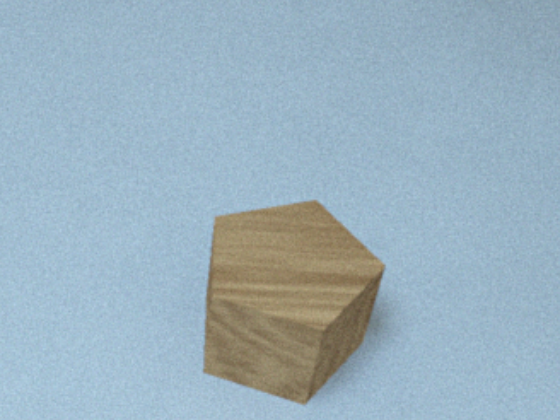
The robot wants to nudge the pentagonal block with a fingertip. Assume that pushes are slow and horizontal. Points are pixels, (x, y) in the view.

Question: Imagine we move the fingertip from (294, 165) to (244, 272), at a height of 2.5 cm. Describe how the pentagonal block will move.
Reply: It slides, and turns counterclockwise by about 30° (seen from above).
